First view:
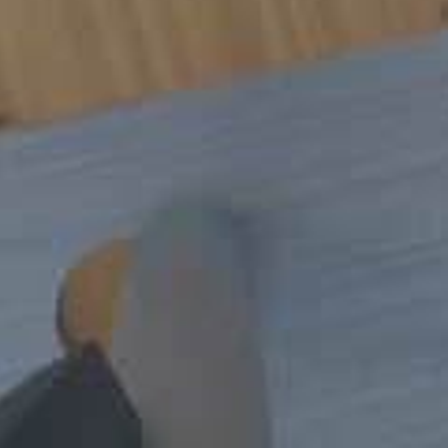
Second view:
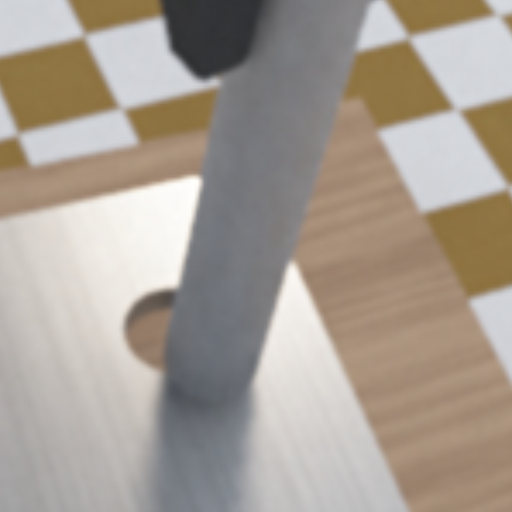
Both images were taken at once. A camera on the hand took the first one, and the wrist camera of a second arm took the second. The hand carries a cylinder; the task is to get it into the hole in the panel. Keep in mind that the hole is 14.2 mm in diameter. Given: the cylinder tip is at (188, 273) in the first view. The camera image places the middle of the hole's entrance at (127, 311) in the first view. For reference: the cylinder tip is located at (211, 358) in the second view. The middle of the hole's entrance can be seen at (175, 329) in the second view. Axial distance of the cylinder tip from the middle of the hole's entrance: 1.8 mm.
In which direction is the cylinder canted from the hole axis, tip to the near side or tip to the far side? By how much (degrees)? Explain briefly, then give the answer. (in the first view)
If it were straight, the cylinder would be seen about 16° from end-on
It's seen about 13° from end-on
Its back end leans 16 - 13 = 3° to the near side, so its tip points to the far side
=> Far side, 3°

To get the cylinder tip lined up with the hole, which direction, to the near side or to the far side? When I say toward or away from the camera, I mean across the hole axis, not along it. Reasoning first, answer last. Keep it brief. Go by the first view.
The first view: tip at (188, 273), hole at (127, 311)
The second view: tip at (211, 358), hole at (175, 329)
Let g be the gap along the axis, d the offset away from the first view's camera, and s the offset to the right in the first view
s ≈ 4.6 mm
In the first view it looks -5.0 mm out along the axis: 0.29 g + 0.96 d - 0.04 s = -5.0
In the second view it looks -3.2 mm out along the axis: 0.57 g + 0.08 d - 0.82 s = -3.2
Solving: g = 1.8 mm, d = -5.6 mm
=> Far side

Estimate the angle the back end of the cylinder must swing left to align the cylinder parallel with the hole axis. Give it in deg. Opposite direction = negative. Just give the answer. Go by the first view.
3

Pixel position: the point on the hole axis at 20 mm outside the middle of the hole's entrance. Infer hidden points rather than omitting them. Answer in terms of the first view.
(104, 378)

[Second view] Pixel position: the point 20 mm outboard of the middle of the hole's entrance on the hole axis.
(186, 238)

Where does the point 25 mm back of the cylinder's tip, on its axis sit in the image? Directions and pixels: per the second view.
(238, 253)

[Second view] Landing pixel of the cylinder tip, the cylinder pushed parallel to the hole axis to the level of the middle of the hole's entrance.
(209, 366)

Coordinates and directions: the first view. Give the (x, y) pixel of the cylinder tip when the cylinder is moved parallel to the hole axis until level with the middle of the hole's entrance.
(190, 268)

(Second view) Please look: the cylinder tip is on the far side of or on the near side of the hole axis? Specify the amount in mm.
Near side, 5.0 mm

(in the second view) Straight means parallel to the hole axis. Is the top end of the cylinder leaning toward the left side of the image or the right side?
Right side

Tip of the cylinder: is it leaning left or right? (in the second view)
Left.
